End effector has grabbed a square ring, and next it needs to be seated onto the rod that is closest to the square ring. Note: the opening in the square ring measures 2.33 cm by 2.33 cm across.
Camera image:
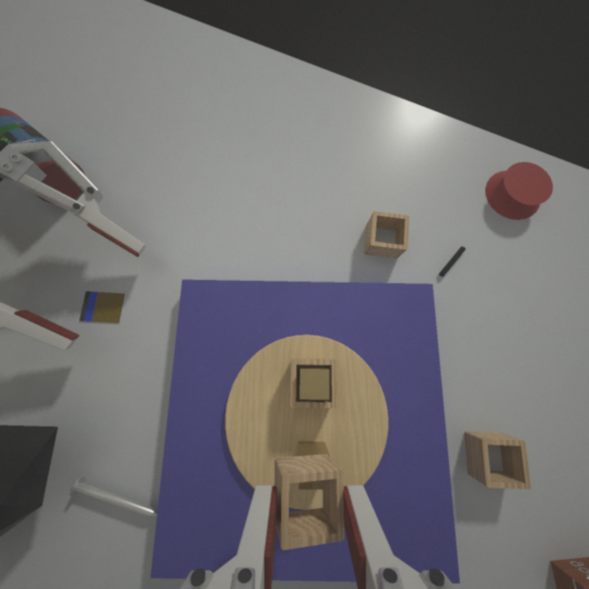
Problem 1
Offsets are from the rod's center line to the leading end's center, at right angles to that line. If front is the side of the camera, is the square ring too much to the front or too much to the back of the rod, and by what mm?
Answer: Too much to the back, 0.8 mm.

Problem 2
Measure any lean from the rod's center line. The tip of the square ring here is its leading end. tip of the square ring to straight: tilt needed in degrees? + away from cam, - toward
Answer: +4°

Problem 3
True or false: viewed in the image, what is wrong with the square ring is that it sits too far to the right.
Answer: False

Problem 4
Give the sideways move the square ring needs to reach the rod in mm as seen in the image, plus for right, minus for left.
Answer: +7.9 mm

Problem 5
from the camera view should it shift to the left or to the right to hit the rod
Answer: to the right

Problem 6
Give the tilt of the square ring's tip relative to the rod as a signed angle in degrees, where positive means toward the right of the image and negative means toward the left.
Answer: -12°
